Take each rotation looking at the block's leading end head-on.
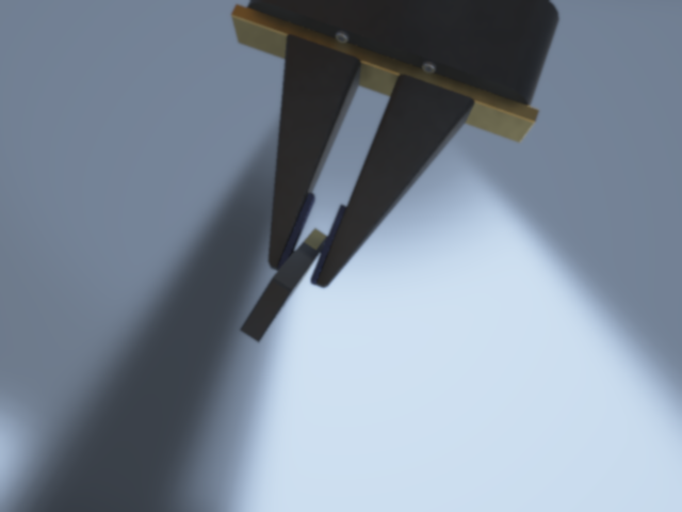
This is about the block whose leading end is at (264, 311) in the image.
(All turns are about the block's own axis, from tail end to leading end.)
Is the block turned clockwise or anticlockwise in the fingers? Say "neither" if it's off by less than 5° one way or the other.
clockwise

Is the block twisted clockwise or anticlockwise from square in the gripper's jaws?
clockwise
